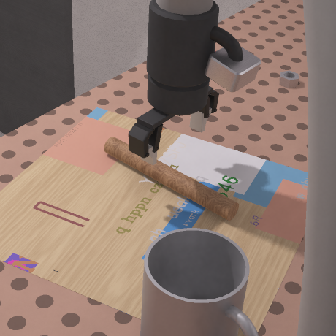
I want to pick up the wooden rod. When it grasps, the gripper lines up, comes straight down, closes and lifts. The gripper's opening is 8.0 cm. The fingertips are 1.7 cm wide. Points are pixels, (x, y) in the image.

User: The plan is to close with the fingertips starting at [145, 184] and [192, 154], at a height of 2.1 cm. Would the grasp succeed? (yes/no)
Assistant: no
